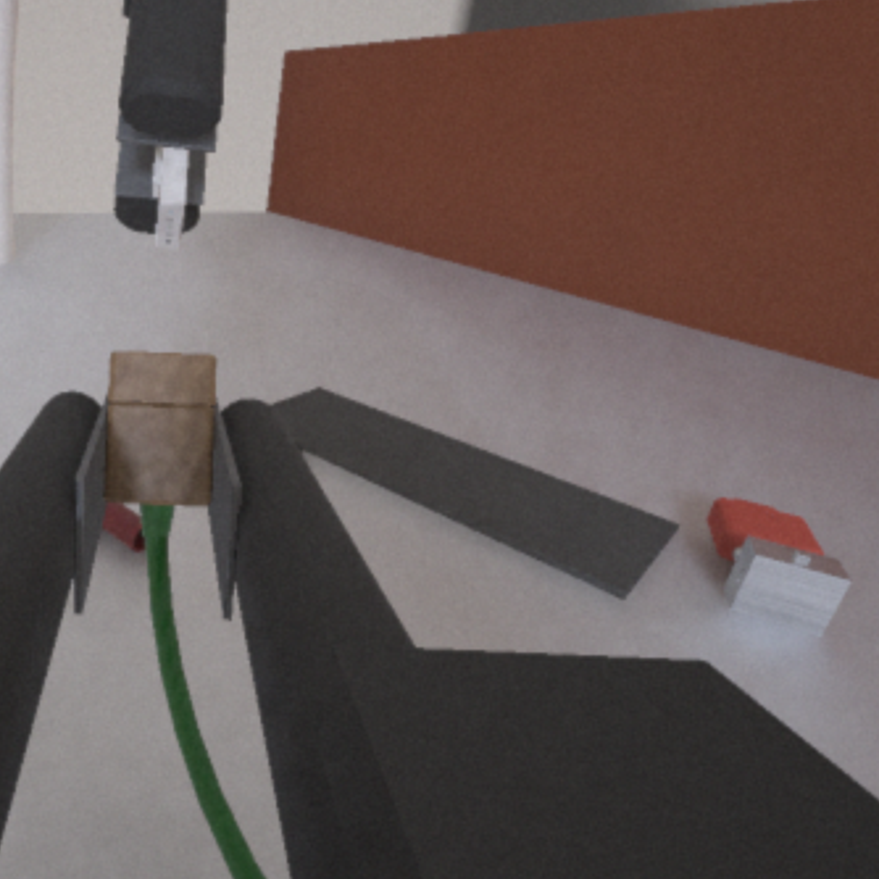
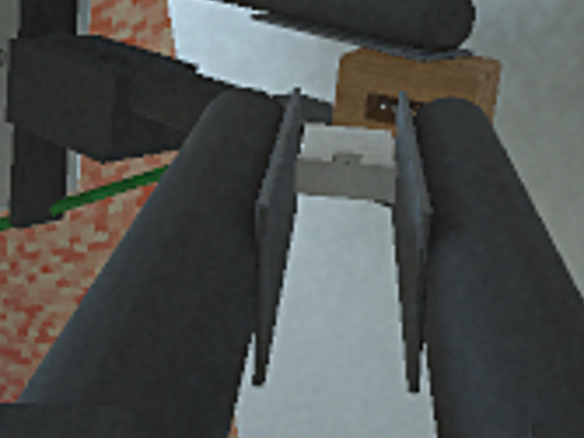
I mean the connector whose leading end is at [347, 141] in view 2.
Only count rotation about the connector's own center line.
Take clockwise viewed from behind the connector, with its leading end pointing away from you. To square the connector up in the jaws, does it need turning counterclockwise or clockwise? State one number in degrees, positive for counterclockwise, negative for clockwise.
+2
